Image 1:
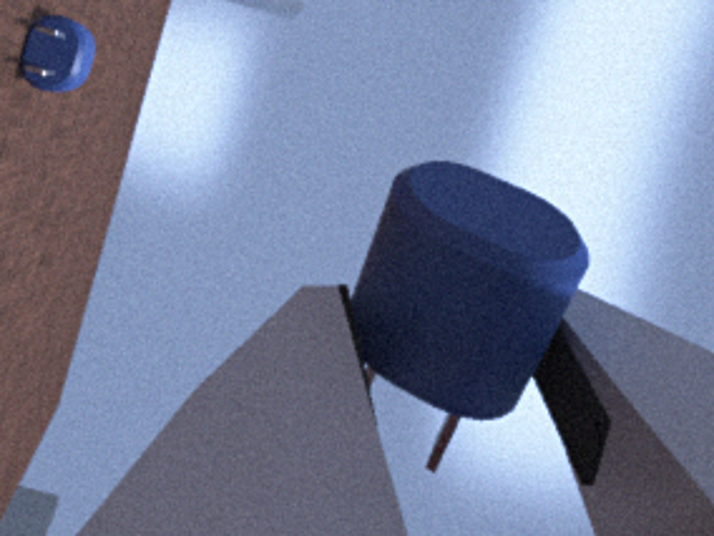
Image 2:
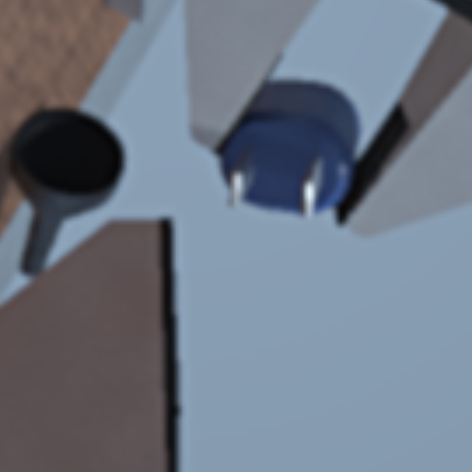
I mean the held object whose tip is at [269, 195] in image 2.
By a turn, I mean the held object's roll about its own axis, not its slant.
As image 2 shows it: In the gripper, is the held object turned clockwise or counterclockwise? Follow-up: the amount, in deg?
counterclockwise, 29 degrees

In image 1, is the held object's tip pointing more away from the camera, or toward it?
away
